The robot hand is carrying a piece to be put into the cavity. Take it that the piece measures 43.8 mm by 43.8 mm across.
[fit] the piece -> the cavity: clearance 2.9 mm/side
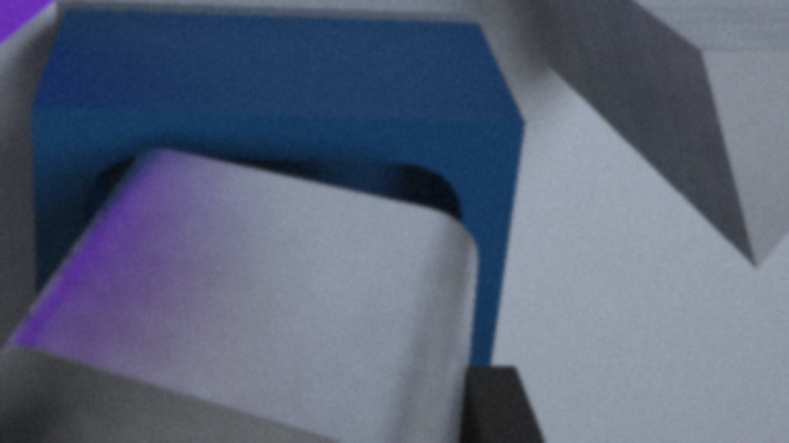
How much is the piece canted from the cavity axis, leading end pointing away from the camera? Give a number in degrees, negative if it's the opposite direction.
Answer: -1
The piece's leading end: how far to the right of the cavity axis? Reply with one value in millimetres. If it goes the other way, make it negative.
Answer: +3
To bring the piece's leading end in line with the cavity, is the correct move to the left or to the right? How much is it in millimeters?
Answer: 3 mm left
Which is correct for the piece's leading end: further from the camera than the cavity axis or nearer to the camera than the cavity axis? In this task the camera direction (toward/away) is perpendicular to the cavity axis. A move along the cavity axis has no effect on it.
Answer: nearer
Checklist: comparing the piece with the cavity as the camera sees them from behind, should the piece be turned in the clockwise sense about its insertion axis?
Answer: Yes
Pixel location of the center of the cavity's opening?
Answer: (267, 315)
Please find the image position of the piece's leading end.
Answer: (292, 320)
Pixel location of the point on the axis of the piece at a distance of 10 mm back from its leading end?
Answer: (268, 384)
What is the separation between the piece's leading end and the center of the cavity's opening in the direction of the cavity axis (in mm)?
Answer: 8
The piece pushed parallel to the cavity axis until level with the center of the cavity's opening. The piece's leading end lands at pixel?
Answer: (289, 274)
